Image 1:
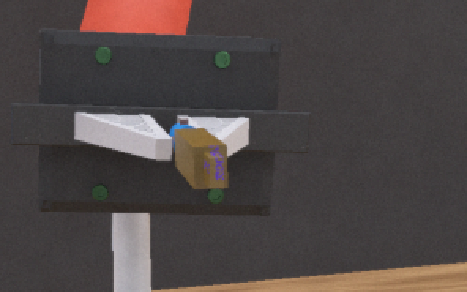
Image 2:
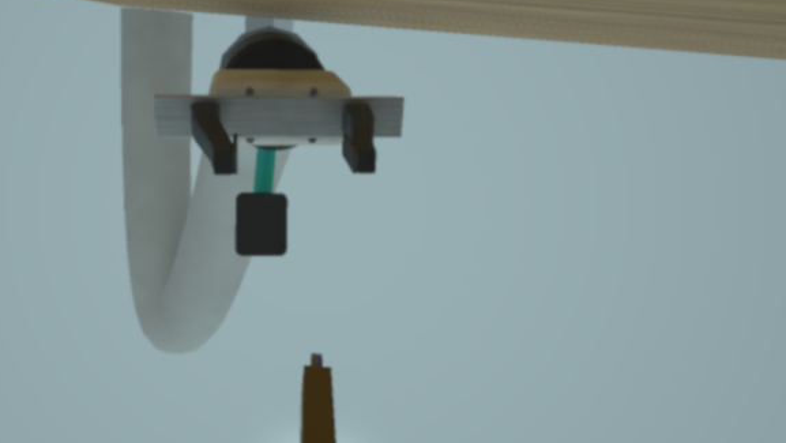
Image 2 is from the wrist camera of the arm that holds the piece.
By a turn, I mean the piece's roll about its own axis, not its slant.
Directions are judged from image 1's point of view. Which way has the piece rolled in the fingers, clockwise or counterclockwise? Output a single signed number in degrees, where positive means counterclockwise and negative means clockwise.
5
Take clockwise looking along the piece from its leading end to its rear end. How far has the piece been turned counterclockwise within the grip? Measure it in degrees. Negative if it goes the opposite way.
5
